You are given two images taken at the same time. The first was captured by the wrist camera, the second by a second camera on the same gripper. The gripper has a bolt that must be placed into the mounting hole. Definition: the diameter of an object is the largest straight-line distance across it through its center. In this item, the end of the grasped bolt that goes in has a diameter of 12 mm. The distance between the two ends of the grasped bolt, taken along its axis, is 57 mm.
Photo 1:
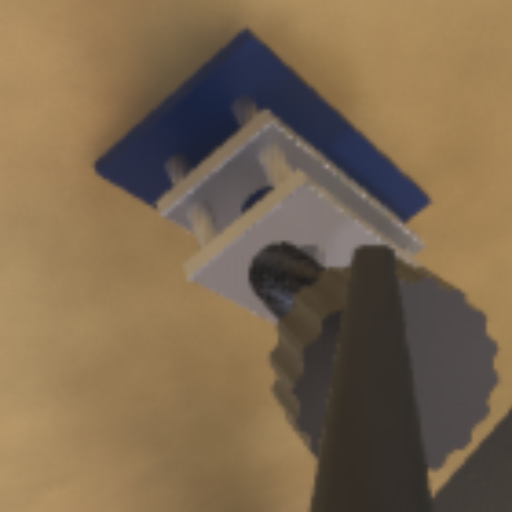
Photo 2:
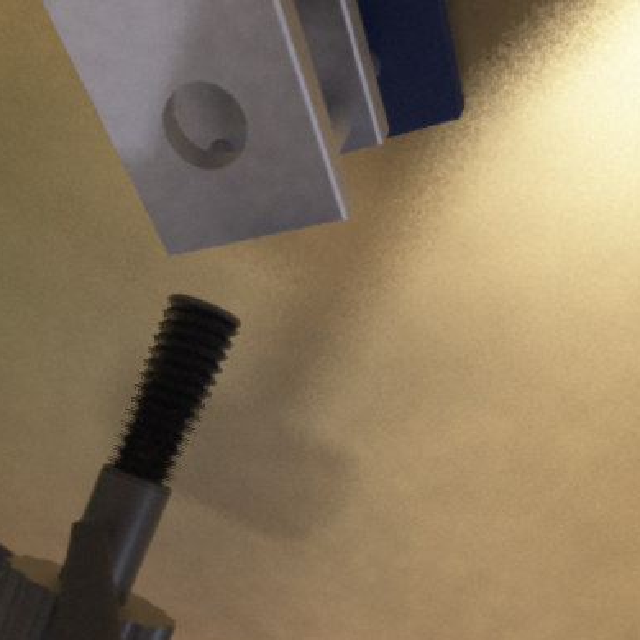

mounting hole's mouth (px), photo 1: [298, 266]
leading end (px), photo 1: [279, 272]
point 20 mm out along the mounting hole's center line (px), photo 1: [336, 340]
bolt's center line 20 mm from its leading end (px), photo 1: [312, 303]
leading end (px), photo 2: [205, 308]
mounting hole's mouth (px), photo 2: [204, 127]
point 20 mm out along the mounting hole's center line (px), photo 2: [146, 220]
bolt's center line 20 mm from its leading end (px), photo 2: [154, 436]
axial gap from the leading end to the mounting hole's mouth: 13 mm
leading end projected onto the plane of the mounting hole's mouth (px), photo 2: [237, 250]
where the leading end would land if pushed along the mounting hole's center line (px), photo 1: [253, 221]

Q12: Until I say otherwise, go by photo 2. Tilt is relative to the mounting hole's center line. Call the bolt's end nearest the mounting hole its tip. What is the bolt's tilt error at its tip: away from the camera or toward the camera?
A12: The tip is off by 33° toward the camera.

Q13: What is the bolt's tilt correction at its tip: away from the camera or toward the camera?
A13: The tip needs 33° away from the camera.

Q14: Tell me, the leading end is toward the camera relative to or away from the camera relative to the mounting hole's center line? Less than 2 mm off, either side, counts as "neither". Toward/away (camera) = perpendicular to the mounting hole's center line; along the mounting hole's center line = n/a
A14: away

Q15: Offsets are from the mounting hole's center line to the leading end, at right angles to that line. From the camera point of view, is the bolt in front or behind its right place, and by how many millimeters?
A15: Behind, 15 mm

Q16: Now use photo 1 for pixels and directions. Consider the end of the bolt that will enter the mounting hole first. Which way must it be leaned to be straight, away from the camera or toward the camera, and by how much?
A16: Toward the camera, 34°

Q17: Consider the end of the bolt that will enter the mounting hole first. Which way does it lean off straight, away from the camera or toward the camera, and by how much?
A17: Away from the camera, 34°

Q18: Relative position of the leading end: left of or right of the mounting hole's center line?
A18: left

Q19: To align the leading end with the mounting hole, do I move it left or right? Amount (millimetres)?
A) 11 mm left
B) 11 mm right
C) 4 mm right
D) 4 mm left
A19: C
